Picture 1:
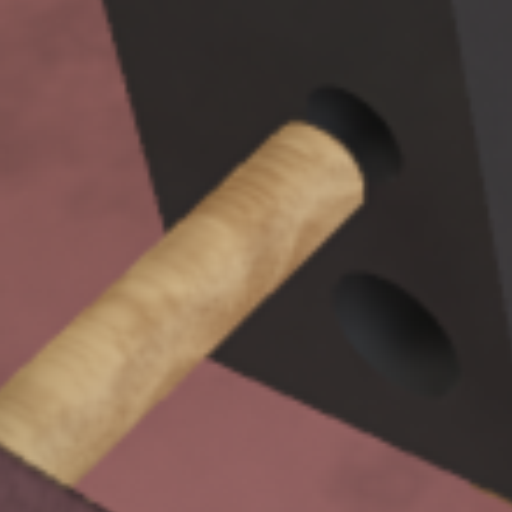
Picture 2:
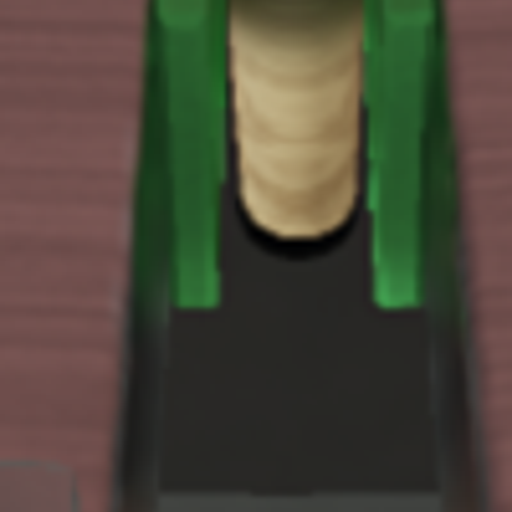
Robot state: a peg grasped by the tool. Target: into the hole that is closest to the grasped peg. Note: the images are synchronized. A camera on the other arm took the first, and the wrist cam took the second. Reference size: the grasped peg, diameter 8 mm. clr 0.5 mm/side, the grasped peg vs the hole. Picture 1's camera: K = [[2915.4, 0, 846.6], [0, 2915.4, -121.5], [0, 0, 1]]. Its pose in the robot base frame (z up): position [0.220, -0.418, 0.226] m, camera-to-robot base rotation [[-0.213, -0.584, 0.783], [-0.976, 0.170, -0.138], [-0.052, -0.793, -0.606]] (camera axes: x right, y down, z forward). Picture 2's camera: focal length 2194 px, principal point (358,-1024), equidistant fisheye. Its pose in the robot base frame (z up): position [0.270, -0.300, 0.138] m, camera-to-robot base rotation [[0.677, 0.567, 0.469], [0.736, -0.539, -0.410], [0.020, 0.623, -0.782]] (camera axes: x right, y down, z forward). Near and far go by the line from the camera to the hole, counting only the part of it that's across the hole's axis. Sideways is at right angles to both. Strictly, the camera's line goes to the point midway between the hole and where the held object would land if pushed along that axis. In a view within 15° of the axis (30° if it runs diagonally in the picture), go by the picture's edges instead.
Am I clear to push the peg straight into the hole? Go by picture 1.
Yes. It's lined up and straight, so guide it straight in.
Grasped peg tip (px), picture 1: (324,163)
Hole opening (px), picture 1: (353,135)
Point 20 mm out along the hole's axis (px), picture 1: (170,308)
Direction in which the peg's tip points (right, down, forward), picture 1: [0.52, -0.54, 0.66]
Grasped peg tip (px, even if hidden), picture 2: (299,188)
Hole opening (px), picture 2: (297,205)
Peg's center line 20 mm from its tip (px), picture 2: (297,85)
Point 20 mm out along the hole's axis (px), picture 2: (297,106)
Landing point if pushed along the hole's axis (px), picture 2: (299,202)
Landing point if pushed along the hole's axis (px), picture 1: (352,136)
